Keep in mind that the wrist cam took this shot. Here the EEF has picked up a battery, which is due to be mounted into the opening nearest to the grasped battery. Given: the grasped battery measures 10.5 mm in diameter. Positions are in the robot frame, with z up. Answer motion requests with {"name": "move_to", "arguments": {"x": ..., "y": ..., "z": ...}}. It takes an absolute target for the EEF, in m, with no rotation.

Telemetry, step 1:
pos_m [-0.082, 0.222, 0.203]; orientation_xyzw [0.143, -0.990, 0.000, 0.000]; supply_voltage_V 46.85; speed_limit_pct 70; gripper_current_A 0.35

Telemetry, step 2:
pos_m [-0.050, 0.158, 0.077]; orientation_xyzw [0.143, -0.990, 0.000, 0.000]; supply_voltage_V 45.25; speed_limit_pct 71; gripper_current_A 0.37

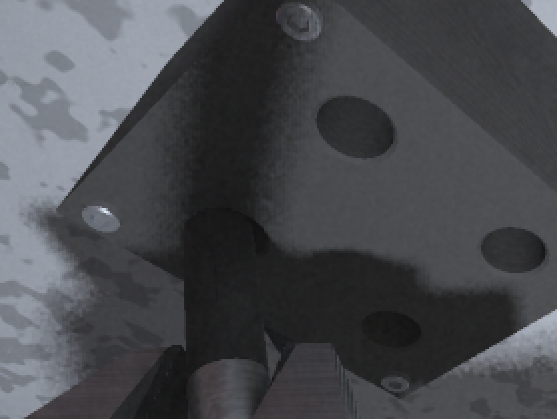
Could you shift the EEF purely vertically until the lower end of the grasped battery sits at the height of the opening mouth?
{"name": "move_to", "arguments": {"x": -0.050, "y": 0.158, "z": 0.073}}
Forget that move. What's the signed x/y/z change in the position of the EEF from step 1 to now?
[0.032, -0.064, -0.126]
